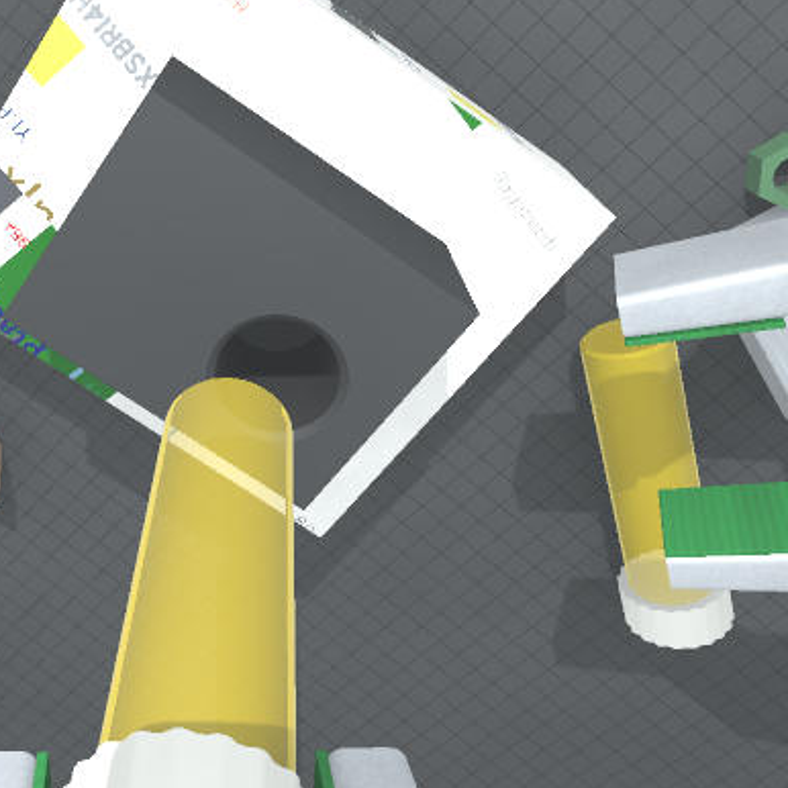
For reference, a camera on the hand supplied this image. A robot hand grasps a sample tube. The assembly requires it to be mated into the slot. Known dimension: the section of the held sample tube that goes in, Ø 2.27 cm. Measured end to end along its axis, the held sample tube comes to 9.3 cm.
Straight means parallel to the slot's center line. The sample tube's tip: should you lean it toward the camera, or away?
away

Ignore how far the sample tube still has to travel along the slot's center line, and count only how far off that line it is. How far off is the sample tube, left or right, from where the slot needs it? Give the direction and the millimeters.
8.6 mm left

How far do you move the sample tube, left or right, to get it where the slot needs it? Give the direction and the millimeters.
8.6 mm right

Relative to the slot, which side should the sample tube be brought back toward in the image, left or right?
Right
